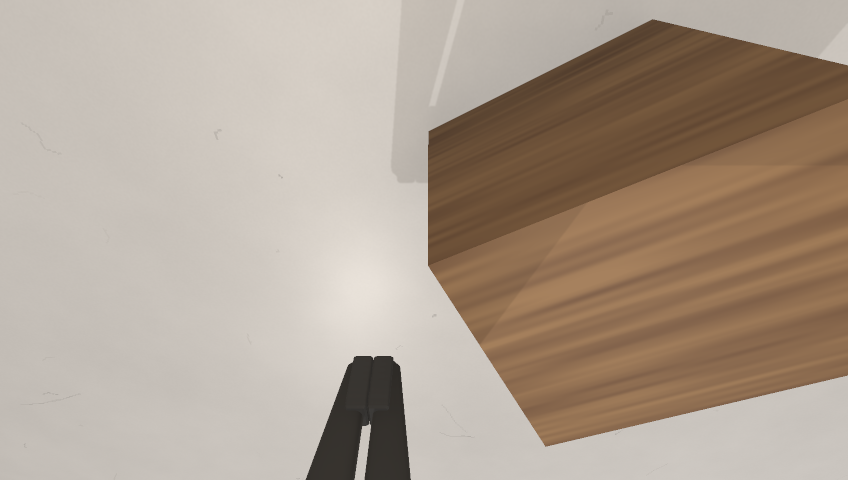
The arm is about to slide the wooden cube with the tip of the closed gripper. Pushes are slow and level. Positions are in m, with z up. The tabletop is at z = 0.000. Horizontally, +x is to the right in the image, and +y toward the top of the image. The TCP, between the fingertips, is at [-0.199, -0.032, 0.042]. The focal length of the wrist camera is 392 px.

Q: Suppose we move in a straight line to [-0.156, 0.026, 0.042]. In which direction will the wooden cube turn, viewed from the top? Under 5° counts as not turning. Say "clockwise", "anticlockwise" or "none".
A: clockwise

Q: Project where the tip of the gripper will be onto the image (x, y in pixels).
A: [576, 176]

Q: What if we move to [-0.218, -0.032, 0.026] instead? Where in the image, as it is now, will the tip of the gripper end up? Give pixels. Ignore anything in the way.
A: [318, 320]

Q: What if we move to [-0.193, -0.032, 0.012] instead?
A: [402, 291]

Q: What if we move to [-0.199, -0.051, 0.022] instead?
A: [385, 350]

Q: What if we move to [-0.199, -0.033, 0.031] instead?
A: [379, 337]

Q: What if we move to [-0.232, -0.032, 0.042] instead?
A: [255, 364]

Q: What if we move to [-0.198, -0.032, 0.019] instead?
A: [385, 306]

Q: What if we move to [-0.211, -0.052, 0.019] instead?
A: [352, 346]
